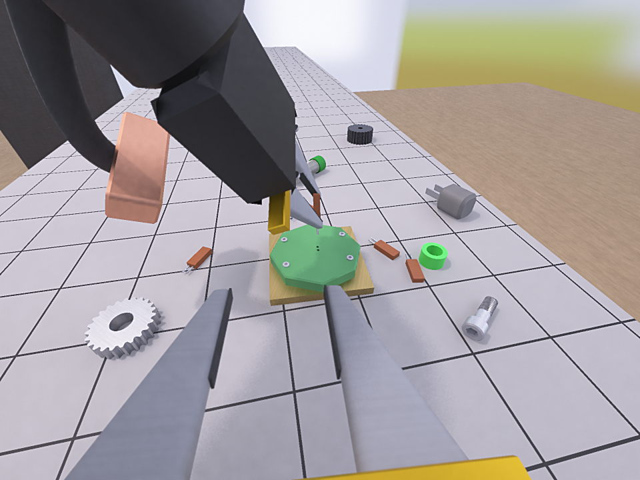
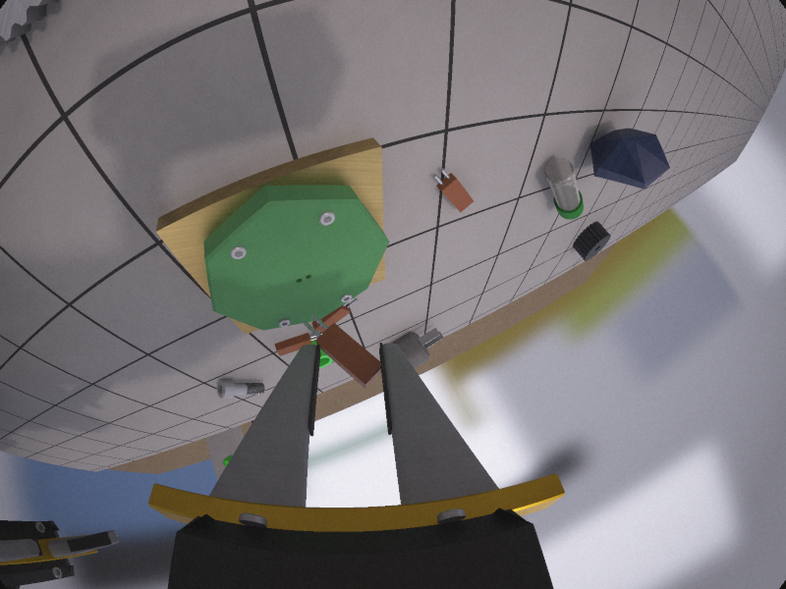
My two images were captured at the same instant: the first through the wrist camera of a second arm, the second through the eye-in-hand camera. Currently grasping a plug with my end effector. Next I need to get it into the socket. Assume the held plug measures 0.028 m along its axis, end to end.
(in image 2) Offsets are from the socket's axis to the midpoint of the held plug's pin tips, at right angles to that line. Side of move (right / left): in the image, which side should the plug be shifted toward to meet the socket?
Right
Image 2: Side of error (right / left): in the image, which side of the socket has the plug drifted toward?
Left
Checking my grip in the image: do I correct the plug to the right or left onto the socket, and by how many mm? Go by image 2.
Right, 2.8 mm
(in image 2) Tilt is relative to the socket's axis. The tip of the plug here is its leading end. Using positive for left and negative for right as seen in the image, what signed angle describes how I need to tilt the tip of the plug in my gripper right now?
-25°
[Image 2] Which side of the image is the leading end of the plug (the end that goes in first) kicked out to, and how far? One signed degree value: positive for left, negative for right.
25°
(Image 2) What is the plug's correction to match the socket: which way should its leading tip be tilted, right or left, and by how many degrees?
Right, 25 degrees
